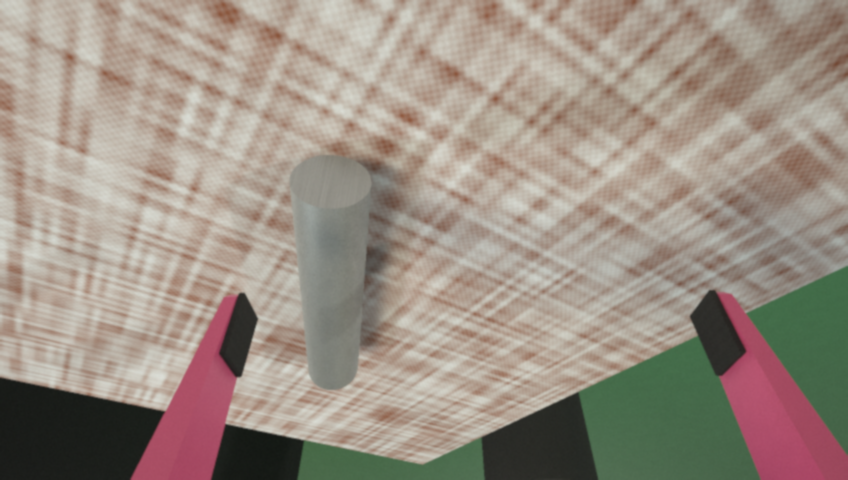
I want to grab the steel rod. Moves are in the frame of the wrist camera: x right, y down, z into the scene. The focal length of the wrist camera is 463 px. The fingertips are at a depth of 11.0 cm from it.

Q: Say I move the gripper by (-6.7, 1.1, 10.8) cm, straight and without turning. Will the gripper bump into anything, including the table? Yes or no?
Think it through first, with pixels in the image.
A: Path of the gripper's tip: (473, 304) to (307, 296)
Height above the table: 5.1 cm to -1.3 cm
After 10.3 cm, a finger hits the table at (452, 289).
Answer: Yes

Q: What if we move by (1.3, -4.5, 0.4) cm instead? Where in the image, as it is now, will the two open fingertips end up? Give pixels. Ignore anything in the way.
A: (312, 121) and (744, 116)

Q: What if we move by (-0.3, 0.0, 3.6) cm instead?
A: (285, 289) and (621, 287)

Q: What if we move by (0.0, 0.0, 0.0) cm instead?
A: (252, 305) and (697, 302)

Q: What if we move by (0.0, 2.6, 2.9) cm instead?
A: (287, 379) and (640, 378)

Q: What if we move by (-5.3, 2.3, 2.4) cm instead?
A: (103, 371) and (466, 370)
